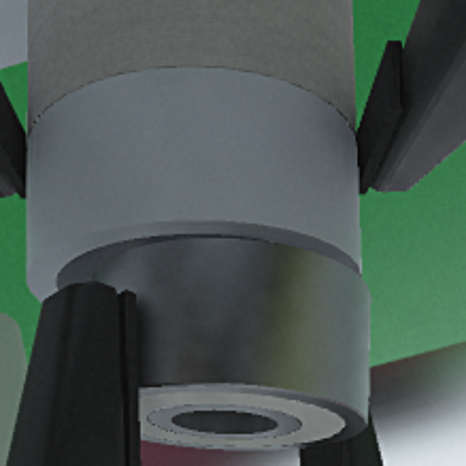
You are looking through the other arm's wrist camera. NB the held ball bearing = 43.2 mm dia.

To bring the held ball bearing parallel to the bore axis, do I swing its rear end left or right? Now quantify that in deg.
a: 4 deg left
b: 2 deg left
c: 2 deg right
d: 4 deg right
d
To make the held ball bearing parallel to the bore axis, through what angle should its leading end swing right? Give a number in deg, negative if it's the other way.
-4
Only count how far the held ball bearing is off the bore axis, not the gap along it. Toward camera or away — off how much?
3.0 mm toward the camera.
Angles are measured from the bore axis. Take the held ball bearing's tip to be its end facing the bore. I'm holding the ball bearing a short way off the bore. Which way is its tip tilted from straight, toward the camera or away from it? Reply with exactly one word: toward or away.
away
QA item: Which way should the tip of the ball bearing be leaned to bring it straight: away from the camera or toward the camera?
The tip should be leaned 2° toward the camera.
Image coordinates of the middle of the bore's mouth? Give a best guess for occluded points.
(195, 289)
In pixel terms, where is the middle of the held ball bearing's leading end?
(230, 299)
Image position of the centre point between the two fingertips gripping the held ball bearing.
(226, 342)
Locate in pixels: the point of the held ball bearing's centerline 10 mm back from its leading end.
(227, 361)
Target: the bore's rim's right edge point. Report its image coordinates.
(331, 287)
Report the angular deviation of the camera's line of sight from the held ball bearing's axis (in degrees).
69
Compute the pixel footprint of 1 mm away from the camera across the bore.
2.1
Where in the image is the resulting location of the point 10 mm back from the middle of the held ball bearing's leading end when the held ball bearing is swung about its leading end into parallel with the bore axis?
(231, 362)
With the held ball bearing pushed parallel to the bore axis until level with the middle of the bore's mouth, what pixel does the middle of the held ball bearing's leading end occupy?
(230, 282)
